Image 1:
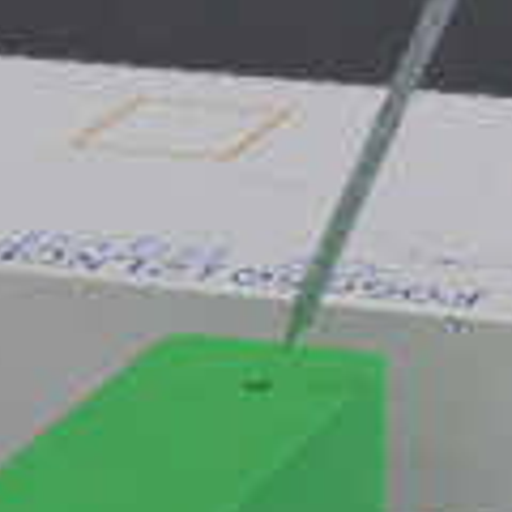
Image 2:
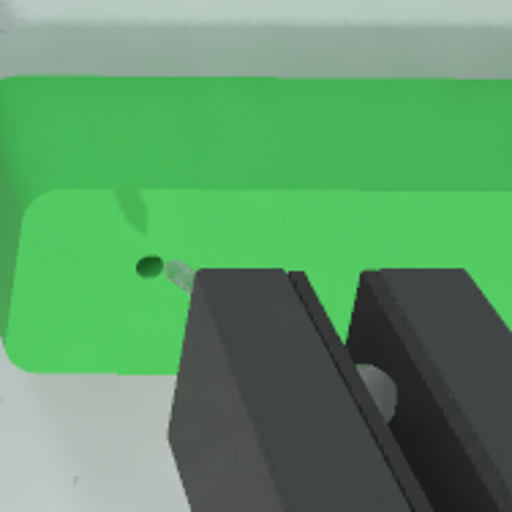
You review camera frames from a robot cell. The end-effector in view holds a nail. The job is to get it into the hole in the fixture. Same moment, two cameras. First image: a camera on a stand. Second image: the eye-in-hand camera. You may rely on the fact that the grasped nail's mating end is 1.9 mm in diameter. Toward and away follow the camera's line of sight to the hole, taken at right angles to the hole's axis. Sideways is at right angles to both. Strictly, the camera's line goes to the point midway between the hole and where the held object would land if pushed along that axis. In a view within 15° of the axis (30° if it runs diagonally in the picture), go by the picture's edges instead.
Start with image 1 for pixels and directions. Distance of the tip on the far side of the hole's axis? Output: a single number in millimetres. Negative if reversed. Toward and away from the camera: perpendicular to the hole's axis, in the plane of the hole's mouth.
-1.0
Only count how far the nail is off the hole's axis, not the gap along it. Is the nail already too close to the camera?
Yes
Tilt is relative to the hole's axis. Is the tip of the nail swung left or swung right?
It's swung left.
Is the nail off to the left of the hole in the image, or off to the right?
It's off to the right.
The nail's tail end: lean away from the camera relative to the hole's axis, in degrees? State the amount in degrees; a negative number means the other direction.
-7
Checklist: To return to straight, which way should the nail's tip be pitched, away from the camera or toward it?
The tip should be pitched 7° toward the camera.
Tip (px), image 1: [285, 348]
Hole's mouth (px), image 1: [256, 385]
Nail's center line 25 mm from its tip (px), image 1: [411, 69]
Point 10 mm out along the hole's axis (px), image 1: [257, 262]
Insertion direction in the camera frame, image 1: [-0.01, 0.99, 0.16]
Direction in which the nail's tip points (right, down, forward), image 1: [-0.38, 0.89, 0.25]
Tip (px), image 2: [166, 264]
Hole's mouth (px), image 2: [149, 267]
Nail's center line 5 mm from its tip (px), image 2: [182, 275]
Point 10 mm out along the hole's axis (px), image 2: [179, 334]
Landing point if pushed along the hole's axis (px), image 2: [156, 243]
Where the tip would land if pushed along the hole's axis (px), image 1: [285, 389]
